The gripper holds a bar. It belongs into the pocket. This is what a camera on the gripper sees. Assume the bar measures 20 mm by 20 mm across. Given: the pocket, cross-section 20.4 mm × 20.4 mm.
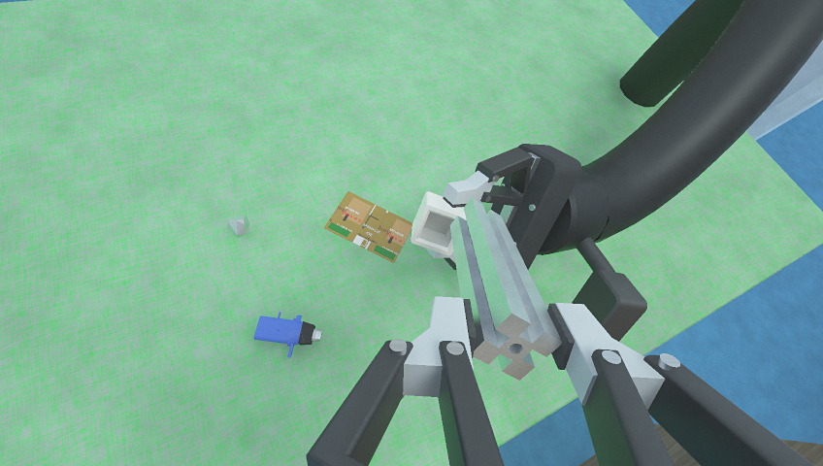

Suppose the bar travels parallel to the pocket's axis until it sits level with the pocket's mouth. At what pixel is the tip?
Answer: [470, 204]
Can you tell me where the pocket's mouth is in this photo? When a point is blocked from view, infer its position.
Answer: [438, 231]
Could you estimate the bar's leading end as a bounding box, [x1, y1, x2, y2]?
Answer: [449, 197, 501, 243]
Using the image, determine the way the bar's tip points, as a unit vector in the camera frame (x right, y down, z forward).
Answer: [0.04, -0.45, 0.89]
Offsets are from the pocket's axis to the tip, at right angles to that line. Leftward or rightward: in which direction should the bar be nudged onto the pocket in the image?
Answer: Leftward
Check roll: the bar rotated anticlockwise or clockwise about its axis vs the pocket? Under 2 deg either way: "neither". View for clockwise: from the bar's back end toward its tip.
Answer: Clockwise
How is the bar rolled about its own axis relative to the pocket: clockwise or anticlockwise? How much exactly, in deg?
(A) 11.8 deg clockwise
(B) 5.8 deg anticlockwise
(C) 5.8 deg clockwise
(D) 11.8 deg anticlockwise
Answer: A
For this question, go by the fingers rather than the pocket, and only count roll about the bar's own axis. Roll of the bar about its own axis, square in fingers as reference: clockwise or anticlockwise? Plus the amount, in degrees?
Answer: Clockwise, 30.3 deg
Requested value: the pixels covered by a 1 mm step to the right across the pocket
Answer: 1.6
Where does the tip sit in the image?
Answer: [475, 221]
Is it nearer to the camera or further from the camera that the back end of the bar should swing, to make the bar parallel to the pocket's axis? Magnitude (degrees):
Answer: Further, 0.8 deg
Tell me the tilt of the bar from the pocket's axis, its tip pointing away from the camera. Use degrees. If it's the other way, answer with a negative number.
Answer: +0.8
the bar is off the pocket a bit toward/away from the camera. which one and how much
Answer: toward, 14.9 mm
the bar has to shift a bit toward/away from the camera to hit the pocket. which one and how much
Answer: away, 14.9 mm
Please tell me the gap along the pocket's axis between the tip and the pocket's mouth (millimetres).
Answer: 23.6 mm
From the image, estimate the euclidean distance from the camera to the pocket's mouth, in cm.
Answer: 21.7 cm
